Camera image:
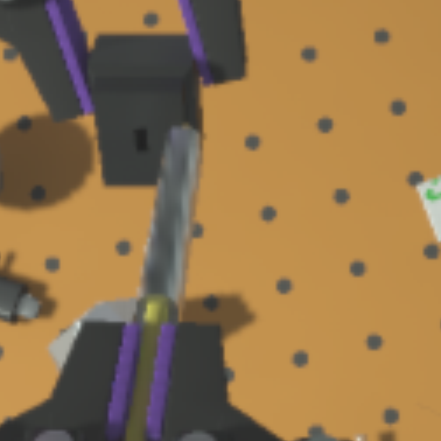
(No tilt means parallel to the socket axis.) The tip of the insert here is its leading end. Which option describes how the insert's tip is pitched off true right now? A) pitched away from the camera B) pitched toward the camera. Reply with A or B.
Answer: B
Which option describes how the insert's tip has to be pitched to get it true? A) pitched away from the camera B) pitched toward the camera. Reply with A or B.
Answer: A
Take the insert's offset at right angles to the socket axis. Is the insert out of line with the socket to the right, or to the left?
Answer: right
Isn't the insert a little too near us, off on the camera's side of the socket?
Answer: Yes
